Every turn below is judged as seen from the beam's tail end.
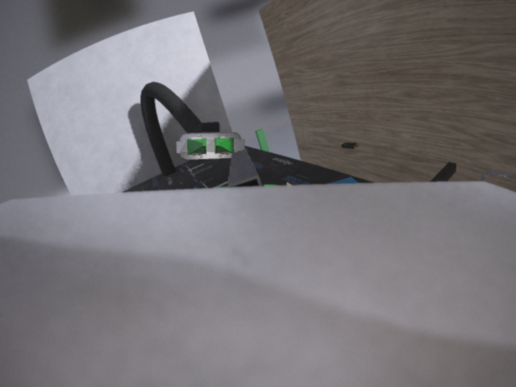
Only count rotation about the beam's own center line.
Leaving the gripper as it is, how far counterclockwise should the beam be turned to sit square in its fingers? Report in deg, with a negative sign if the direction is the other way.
-16
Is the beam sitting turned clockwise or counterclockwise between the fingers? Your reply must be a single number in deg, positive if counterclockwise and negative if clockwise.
16
